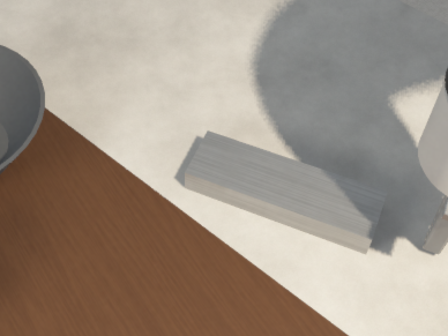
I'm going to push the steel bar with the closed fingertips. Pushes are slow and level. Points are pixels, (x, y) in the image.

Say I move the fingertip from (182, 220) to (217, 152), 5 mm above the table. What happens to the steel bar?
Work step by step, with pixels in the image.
In the image, it goes mostly up.
The center of mass is at (283, 189). Projected to the push's height, it's at (282, 193).
The push's line passes left of the center of mass.
Pushing up, left of the center of mass, turns it clockwise.
Answer: It slides, and turns clockwise by about 25° (seen from above).
